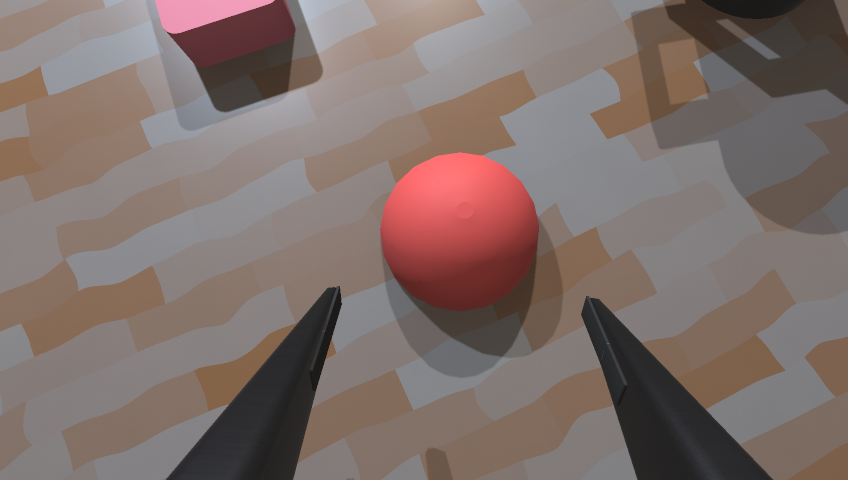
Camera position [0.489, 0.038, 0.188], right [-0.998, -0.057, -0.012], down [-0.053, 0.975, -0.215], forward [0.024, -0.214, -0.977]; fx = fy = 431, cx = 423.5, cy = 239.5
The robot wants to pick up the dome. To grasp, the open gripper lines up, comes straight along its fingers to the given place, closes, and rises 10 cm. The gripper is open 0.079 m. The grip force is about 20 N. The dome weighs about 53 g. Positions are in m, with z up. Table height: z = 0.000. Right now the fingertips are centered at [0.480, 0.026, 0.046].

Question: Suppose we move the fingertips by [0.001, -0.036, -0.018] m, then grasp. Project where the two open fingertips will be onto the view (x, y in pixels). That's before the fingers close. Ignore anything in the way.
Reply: [357, 206] and [562, 214]

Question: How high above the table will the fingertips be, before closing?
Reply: 0.028 m

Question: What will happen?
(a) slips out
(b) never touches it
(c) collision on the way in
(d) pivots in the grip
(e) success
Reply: a

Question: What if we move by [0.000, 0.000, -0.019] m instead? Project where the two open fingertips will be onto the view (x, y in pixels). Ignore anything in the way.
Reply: [351, 299] and [565, 308]

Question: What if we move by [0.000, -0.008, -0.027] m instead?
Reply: [356, 281] and [558, 289]
